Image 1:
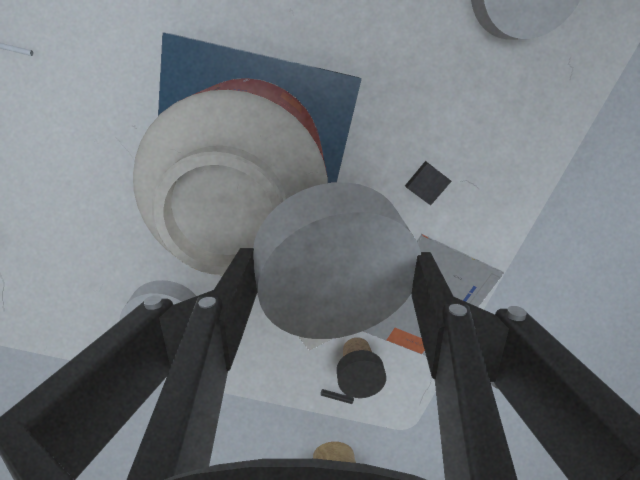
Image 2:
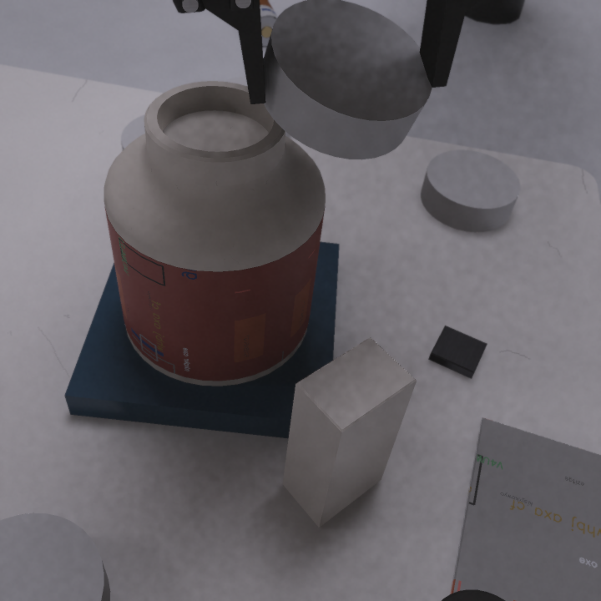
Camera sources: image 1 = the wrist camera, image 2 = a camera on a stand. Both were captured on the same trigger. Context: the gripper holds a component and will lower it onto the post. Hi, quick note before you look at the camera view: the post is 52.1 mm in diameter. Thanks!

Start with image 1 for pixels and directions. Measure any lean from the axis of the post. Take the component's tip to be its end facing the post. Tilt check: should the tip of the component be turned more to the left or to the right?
right

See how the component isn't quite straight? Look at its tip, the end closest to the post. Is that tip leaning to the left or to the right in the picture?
Left

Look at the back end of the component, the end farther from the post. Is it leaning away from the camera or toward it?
Away

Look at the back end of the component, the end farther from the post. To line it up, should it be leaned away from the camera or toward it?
Toward it

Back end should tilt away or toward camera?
toward

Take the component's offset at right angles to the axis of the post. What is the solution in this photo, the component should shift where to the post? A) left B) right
A
